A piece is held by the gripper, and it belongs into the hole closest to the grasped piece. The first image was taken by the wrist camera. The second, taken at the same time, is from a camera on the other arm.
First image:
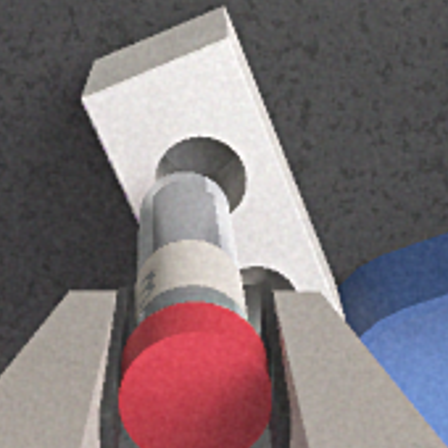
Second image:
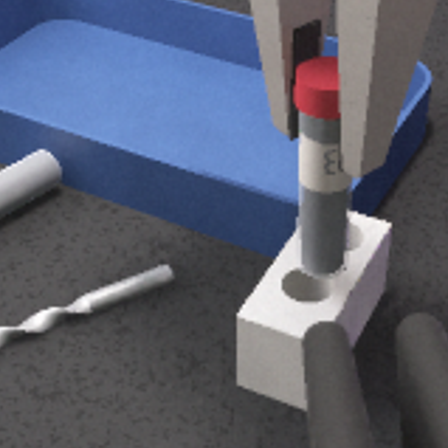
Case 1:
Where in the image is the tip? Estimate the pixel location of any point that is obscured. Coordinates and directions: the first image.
(184, 213)
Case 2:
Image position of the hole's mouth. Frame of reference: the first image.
(200, 181)
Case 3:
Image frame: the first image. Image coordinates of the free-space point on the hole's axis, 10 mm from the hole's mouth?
(201, 200)
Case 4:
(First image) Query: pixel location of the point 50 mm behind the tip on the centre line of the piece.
(192, 344)
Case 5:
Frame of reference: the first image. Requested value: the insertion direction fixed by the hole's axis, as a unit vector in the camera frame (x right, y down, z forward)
[0.00, -0.42, 0.91]
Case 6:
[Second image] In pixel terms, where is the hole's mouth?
(307, 284)
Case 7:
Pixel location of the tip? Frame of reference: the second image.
(322, 264)
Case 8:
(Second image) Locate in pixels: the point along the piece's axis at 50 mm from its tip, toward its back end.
(327, 122)
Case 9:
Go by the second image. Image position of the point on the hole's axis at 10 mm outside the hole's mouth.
(309, 260)
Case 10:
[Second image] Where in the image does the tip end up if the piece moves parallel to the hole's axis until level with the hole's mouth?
(320, 285)
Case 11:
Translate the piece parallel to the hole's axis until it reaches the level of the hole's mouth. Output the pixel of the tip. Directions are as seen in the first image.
(184, 196)
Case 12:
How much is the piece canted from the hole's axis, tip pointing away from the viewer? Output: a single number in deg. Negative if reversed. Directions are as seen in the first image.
0
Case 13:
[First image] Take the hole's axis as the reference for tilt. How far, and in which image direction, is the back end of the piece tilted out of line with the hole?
2° to the right
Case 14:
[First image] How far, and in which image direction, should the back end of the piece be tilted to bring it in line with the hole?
2° to the left
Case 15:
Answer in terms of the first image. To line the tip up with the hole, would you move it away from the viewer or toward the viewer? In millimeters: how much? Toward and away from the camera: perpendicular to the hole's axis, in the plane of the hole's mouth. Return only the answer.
Toward, 2.9 mm
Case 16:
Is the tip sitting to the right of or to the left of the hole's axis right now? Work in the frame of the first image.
Left
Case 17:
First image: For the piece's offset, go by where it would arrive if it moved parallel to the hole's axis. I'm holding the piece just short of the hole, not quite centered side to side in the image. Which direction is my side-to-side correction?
Rightward.
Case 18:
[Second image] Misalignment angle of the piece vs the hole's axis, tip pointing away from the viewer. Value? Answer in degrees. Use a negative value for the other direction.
-1
